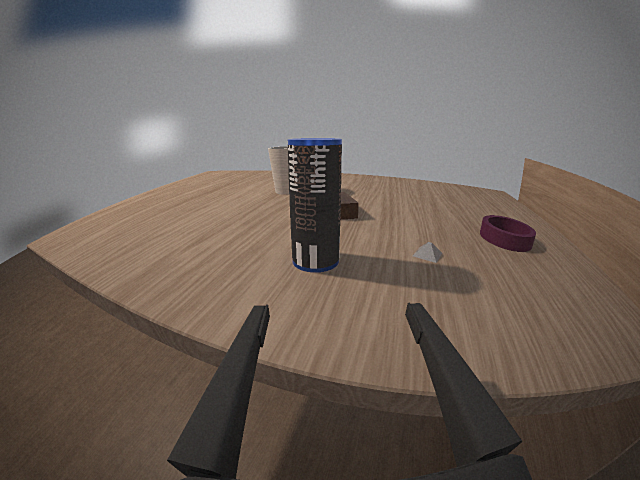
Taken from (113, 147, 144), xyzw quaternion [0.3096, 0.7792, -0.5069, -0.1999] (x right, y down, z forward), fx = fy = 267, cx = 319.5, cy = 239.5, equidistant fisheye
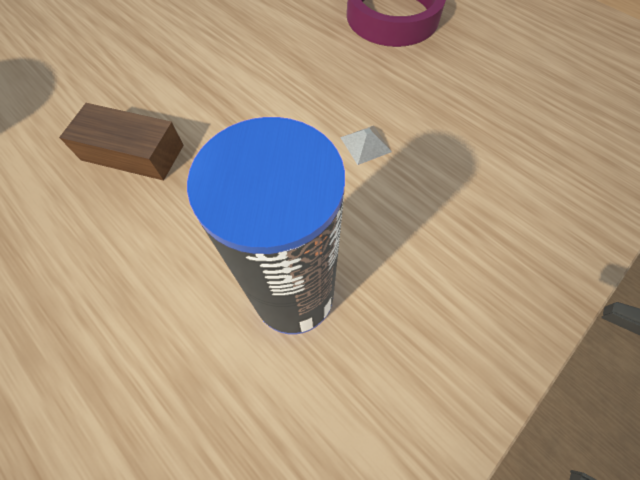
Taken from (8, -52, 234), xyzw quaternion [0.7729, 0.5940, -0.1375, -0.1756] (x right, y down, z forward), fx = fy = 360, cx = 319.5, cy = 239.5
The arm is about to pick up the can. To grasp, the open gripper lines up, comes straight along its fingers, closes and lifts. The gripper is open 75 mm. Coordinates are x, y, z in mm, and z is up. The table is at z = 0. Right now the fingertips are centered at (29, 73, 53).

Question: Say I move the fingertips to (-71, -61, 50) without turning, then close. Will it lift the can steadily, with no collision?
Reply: Yes
